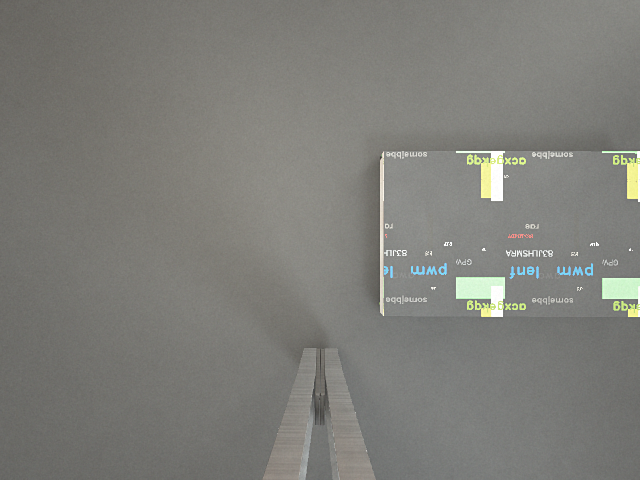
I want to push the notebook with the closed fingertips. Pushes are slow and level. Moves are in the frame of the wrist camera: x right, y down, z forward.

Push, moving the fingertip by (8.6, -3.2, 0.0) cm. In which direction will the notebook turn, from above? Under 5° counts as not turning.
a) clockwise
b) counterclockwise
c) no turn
c
